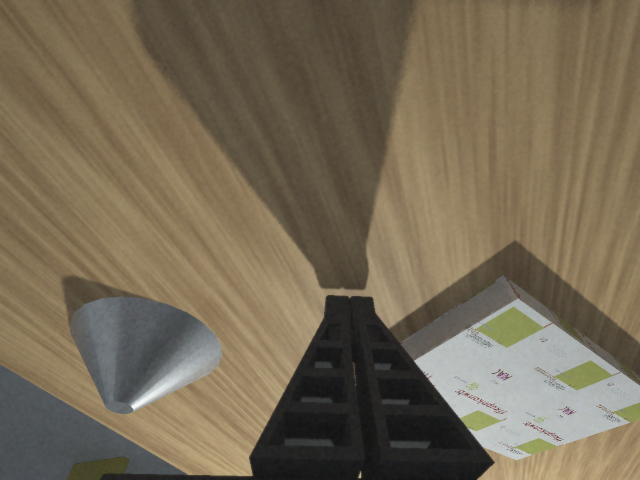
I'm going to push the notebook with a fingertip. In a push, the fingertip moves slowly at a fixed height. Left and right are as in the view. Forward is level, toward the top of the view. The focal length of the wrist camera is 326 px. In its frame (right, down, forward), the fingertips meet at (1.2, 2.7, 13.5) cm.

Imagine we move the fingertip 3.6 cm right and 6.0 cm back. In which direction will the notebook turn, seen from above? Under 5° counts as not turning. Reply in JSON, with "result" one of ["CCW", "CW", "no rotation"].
{"result": "CCW"}
